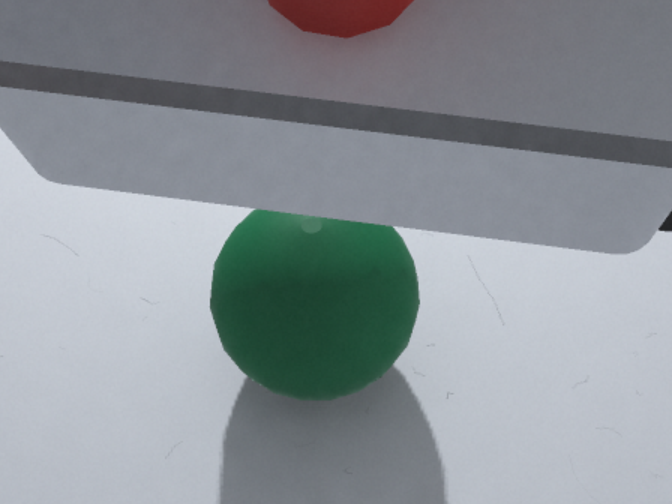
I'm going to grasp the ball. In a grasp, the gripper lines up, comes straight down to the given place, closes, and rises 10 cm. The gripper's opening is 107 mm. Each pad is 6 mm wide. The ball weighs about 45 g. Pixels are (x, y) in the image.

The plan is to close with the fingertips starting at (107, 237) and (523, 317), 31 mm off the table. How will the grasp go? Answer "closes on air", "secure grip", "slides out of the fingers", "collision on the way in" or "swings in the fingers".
secure grip
